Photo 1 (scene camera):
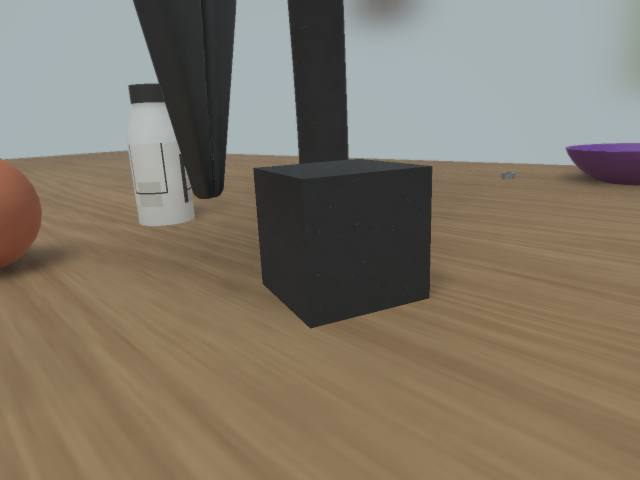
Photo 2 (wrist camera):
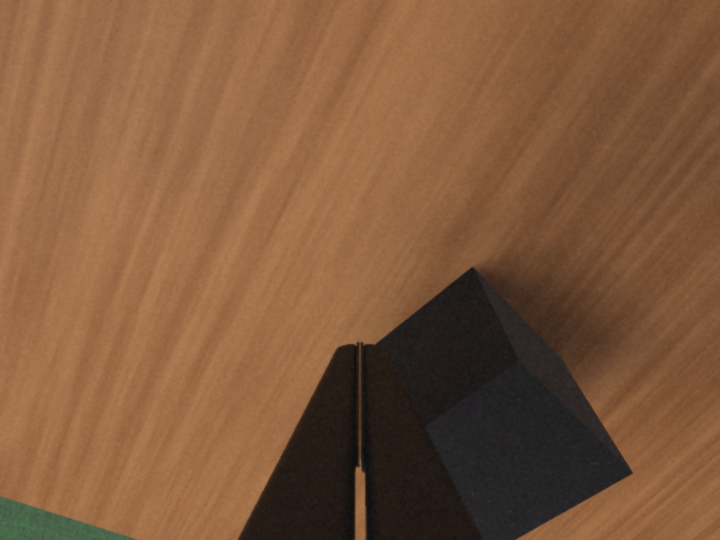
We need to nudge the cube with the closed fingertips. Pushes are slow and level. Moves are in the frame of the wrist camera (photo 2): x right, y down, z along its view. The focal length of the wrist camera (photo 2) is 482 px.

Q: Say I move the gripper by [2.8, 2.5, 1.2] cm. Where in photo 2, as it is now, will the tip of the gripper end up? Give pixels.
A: [458, 432]

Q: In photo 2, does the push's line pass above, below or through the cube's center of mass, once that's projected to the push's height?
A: Through it

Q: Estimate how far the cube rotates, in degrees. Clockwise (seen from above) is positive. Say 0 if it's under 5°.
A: 0
